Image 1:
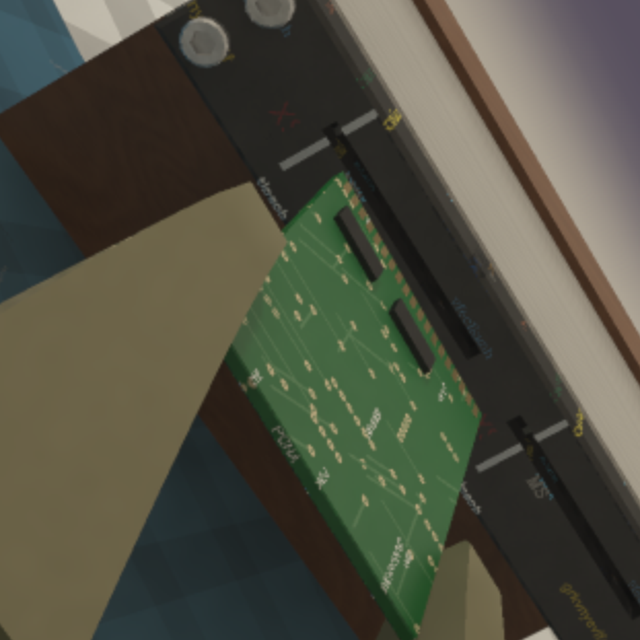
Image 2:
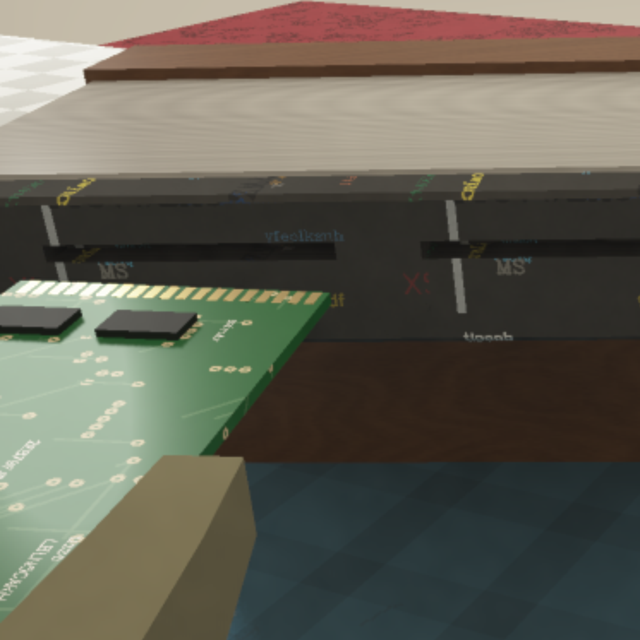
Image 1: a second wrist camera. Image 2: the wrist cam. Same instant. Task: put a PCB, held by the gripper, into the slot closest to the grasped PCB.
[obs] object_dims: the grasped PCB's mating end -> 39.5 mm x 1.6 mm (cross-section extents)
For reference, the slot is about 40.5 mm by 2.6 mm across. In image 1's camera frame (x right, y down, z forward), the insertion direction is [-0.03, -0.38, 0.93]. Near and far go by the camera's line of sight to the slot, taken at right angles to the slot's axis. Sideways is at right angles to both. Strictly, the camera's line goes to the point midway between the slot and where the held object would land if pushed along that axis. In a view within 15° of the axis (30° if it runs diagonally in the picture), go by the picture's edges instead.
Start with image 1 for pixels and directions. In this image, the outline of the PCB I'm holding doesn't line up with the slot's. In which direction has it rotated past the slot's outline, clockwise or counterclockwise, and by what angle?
Clockwise, 2°.
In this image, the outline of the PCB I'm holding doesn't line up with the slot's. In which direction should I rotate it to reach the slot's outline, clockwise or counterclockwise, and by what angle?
Counterclockwise, 2°.
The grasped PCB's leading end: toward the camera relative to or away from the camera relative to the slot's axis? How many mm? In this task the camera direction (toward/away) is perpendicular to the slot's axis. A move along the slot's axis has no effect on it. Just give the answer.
Away, 2 mm
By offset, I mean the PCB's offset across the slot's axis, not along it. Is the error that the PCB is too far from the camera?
Yes
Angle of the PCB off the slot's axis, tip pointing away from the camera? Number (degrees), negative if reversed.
0
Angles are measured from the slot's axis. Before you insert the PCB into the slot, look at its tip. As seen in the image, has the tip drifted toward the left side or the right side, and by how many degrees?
The right side, 2 degrees
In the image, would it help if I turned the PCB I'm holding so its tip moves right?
No
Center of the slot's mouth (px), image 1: [403, 244]
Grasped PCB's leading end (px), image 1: [409, 298]
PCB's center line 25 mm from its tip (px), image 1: [380, 354]
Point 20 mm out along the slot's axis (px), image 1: [386, 282]
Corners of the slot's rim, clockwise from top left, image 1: [321, 129], [336, 121], [481, 352], [467, 360]
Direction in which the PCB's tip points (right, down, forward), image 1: [-0.01, -0.36, 0.93]
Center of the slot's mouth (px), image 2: [189, 252]
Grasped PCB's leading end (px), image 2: [176, 291]
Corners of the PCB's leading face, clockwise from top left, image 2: [22, 279], [329, 291], [331, 303], [25, 291]
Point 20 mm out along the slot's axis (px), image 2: [126, 308]
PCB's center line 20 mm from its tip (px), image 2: [101, 361]
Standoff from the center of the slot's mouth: 15 mm
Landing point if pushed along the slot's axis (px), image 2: [220, 249]
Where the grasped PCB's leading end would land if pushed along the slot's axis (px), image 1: [421, 268]
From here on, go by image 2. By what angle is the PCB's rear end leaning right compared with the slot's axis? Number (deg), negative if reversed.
-2
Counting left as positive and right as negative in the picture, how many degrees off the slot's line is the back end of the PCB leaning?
2°
